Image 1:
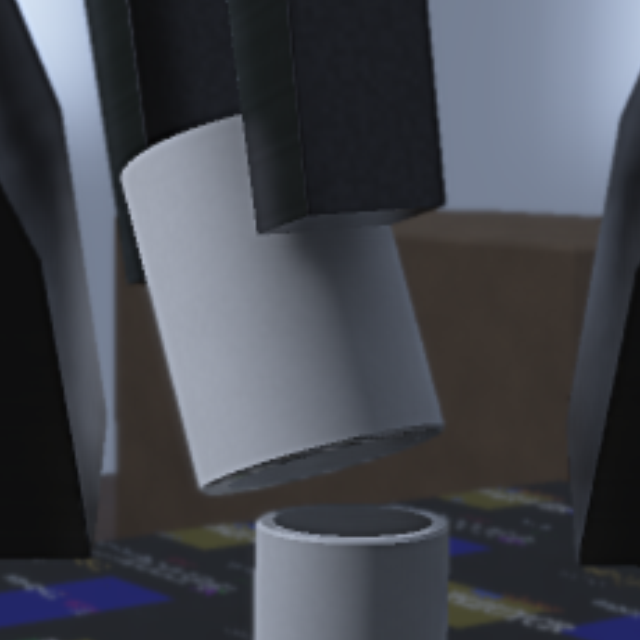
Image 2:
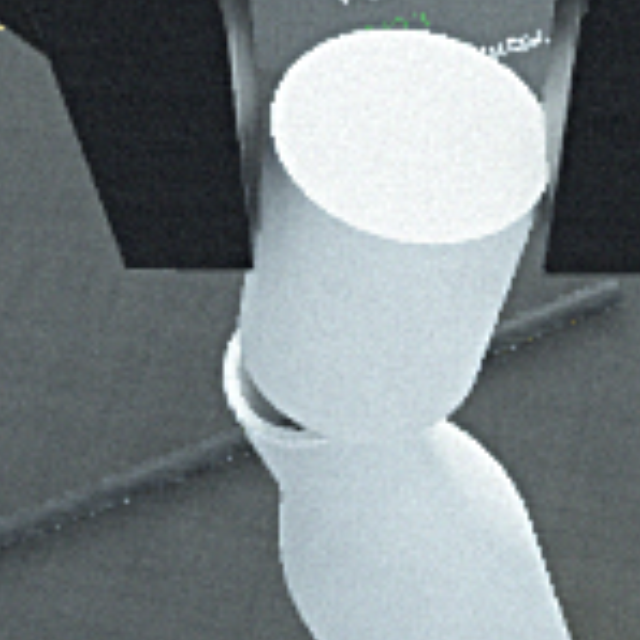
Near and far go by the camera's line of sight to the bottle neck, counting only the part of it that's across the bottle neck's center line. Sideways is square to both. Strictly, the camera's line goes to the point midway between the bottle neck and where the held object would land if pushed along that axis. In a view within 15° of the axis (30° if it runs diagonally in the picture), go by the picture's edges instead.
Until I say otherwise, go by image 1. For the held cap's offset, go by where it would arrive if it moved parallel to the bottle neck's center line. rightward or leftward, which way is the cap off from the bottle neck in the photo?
leftward
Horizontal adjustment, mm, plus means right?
2 mm
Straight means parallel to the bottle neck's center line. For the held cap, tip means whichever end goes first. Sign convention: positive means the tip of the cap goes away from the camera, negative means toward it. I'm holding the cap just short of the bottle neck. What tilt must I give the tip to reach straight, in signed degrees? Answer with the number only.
15
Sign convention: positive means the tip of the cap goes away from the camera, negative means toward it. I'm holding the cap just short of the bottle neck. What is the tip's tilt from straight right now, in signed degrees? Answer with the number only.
-15
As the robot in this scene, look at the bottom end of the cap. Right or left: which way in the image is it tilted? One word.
right
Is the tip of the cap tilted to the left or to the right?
The tip is tilted to the right.
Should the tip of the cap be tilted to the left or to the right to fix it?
The tip should be tilted to the left.
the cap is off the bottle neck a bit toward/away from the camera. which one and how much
away, 5 mm
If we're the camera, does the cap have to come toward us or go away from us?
toward us
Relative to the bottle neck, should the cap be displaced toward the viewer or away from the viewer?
Toward the viewer
